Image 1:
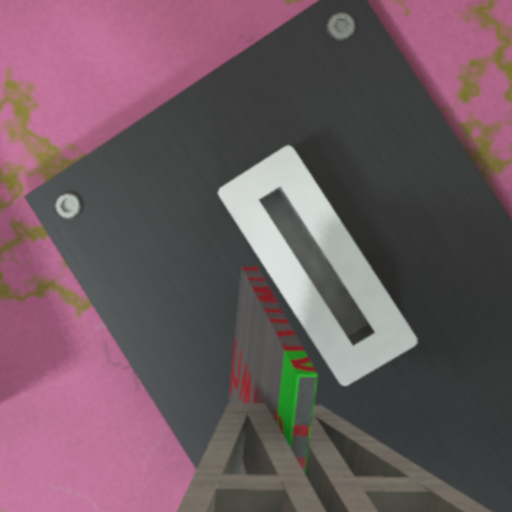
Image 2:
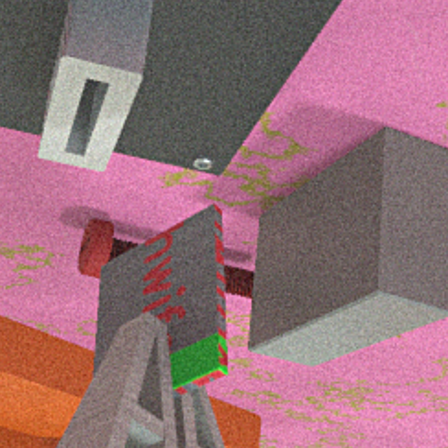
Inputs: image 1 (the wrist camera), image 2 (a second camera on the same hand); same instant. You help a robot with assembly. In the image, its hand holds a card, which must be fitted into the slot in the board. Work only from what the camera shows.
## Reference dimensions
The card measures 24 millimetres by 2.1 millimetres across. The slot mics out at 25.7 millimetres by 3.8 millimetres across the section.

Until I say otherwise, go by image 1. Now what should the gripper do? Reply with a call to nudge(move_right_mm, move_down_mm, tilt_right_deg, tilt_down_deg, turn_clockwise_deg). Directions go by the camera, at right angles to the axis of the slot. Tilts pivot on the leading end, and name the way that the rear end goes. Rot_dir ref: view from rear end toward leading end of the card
nudge(10.6, -10.7, -11, -18, -36)
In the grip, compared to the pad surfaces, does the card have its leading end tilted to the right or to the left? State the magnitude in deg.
0°
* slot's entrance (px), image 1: (316, 265)
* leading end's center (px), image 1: (241, 351)
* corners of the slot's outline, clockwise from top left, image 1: (258, 199), (280, 185), (375, 332), (352, 346)
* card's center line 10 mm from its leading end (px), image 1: (255, 385)
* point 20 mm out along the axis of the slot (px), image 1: (324, 271)
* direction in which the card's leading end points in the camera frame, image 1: [-0.01, -0.35, 0.94]
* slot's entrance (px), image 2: (85, 120)
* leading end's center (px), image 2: (159, 238)
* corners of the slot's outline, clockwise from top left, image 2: (86, 77), (109, 83), (84, 156), (64, 151)
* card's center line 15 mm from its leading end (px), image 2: (157, 309)
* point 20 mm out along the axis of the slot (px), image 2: (68, 227)
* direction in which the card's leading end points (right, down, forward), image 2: [0.01, -0.80, 0.61]
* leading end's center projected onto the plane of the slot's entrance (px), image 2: (172, 130)
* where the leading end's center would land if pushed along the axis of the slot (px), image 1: (243, 336)
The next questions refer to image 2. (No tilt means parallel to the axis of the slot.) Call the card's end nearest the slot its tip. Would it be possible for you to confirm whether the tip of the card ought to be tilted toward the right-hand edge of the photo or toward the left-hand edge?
It ought to be tilted toward the right-hand edge.
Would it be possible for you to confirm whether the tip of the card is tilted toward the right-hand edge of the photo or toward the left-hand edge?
It is tilted toward the left-hand edge.
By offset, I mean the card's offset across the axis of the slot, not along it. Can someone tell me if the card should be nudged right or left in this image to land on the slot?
It should be nudged left.
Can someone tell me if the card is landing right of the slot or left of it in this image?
It's landing right of it.
